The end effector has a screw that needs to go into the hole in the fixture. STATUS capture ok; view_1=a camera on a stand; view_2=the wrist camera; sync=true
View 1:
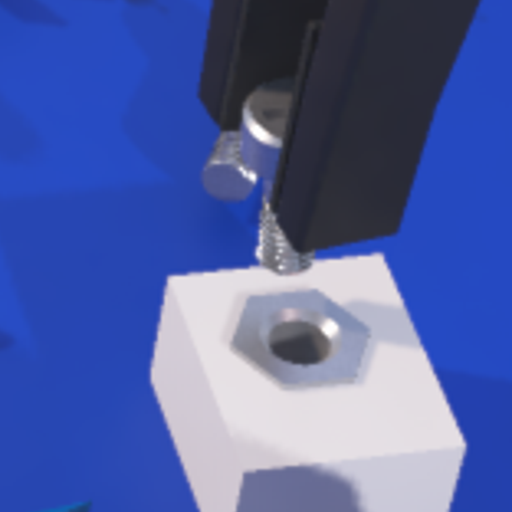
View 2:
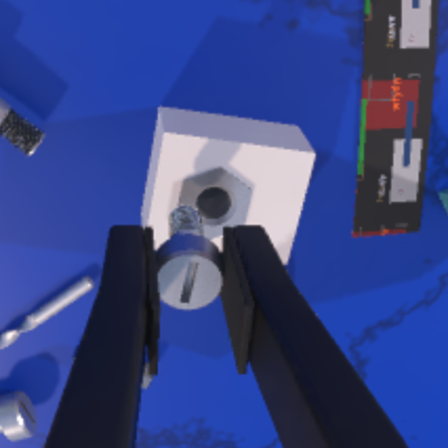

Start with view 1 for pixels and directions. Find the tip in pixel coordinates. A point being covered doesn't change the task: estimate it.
(285, 258)
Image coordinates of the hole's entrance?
(300, 336)
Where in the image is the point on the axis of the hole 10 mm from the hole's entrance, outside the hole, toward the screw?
(309, 294)
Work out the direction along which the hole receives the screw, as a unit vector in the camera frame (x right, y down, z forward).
[-0.05, 0.65, 0.76]
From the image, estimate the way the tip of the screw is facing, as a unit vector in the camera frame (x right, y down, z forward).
[0.03, 0.67, 0.74]
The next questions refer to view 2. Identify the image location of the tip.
(185, 218)
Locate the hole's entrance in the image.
(214, 205)
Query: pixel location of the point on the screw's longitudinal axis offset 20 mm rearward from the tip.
(187, 255)
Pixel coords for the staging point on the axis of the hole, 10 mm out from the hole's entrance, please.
(218, 220)
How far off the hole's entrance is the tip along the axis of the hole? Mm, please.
9.3 mm
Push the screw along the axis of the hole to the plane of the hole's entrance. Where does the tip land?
(182, 205)
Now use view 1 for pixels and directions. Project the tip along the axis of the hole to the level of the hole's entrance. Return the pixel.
(277, 298)
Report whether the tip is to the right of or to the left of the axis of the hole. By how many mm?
5.2 mm left
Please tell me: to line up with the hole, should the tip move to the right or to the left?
Right
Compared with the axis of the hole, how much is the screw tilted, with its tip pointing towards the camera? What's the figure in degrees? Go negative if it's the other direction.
0
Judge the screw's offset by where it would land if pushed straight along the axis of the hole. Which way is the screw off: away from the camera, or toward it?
away
